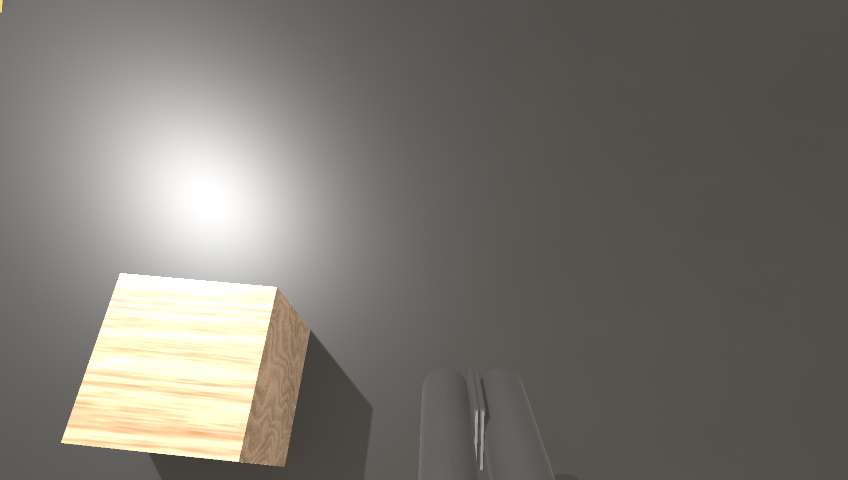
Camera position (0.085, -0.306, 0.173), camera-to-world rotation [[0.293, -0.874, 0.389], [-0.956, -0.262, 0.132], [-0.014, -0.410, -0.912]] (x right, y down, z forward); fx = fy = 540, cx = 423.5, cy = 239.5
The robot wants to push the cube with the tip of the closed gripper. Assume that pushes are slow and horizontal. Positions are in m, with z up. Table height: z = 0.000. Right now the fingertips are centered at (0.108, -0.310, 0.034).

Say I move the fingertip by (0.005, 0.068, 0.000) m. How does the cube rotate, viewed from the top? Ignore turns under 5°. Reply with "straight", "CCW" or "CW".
CCW

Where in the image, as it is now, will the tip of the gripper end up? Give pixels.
(233, 300)

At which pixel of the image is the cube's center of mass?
(207, 376)

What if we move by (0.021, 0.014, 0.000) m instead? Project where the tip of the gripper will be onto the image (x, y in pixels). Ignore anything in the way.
(443, 303)
